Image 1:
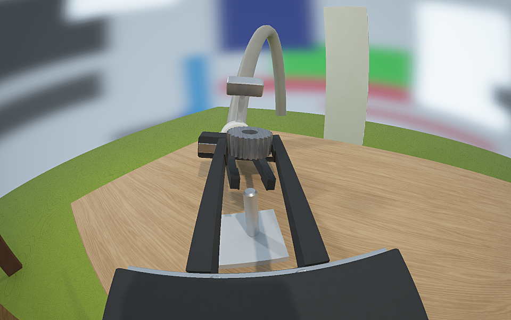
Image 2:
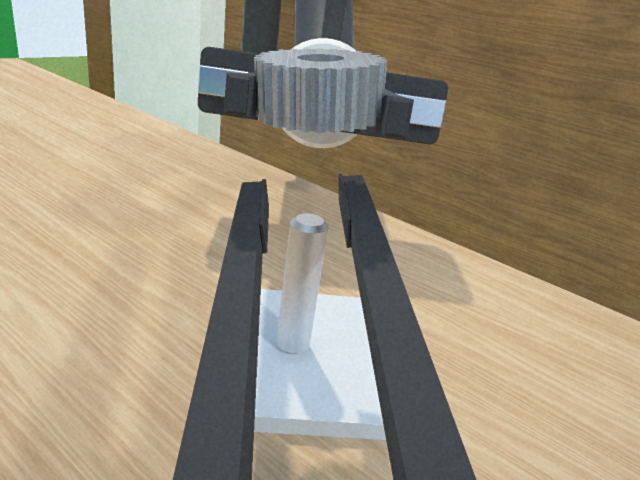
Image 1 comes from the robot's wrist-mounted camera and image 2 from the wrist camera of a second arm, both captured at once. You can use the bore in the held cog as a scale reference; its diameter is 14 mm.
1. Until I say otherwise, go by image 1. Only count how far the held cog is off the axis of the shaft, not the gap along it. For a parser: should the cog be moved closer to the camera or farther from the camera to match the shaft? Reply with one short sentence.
It should be moved closer to the camera.
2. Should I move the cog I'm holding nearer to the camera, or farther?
I should move it nearer.
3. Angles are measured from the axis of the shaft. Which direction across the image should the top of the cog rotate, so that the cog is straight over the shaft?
Left
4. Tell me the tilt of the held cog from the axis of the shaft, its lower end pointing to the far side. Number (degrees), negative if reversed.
-1
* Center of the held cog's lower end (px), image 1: [248, 150]
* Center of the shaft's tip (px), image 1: [249, 190]
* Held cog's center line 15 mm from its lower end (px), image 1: [249, 134]
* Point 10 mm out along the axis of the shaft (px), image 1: [249, 181]
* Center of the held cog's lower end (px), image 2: [319, 115]
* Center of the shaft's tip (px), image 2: [310, 219]
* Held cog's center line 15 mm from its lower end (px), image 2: [320, 65]
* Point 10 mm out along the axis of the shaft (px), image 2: [313, 193]
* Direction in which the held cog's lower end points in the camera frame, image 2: [-0.02, 0.88, 0.47]
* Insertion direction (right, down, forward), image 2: [-0.13, 0.88, 0.46]
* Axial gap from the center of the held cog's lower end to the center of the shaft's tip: 38.3 mm
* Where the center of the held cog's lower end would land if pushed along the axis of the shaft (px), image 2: [304, 225]
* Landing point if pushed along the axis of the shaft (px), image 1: [251, 187]
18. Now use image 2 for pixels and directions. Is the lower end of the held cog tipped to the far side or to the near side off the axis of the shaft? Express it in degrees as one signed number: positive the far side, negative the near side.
+1
